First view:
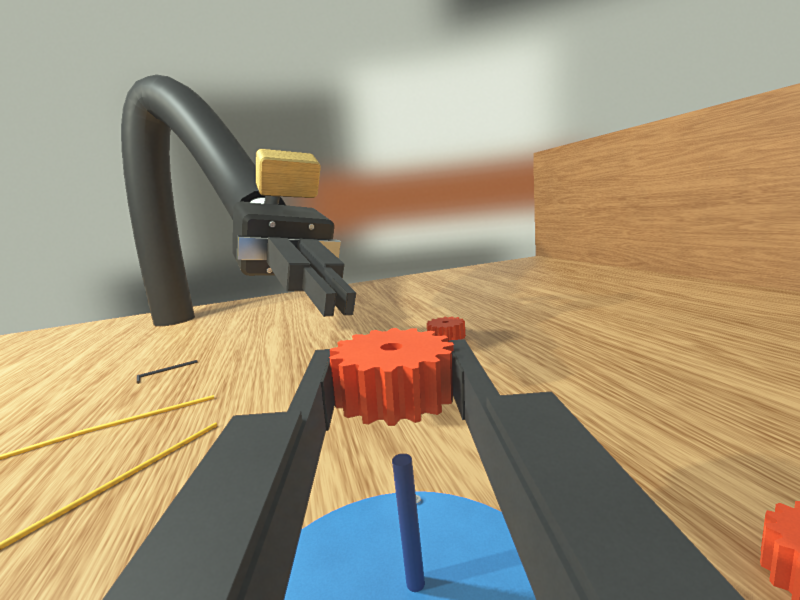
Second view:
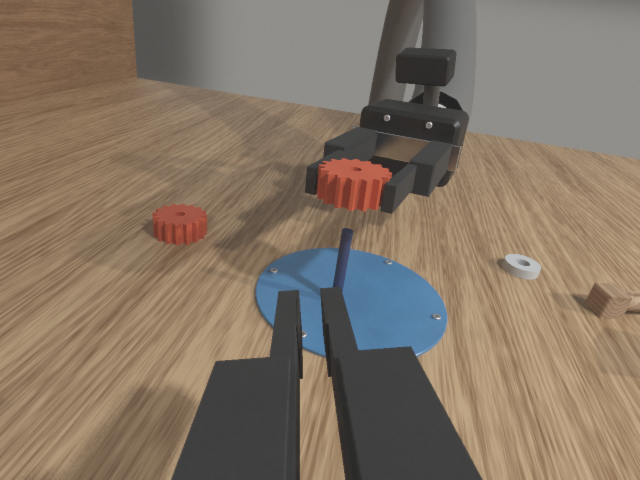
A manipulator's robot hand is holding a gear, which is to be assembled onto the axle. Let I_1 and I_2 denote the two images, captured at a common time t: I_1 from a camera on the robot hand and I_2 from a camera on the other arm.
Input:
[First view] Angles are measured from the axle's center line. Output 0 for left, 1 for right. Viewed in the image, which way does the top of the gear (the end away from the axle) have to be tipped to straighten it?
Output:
0
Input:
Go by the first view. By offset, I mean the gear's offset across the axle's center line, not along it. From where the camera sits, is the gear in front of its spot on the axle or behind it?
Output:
behind
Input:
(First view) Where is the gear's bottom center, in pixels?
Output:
(394, 393)
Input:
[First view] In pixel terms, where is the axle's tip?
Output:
(401, 459)
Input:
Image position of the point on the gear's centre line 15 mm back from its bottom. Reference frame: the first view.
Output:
(391, 353)
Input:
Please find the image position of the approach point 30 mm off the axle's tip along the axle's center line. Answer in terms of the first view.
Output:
(393, 381)
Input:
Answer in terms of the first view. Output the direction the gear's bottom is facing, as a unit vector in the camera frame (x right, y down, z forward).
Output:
[0.06, 0.97, 0.23]
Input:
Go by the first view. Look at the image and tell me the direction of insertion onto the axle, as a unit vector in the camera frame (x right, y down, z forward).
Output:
[0.10, 0.97, 0.23]
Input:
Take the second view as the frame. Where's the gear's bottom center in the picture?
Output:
(351, 197)
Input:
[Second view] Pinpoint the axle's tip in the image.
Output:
(347, 230)
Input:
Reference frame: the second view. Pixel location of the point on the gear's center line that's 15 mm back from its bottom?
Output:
(354, 173)
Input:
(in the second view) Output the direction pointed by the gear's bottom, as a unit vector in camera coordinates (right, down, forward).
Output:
[-0.09, 0.89, 0.44]
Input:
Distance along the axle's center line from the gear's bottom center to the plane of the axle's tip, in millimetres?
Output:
23.7 mm
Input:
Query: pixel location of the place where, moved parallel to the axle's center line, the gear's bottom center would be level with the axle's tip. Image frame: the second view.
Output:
(345, 232)
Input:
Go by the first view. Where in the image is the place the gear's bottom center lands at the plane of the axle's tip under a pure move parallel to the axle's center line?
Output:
(401, 453)
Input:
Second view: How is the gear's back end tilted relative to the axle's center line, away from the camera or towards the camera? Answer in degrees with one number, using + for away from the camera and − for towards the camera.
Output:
1
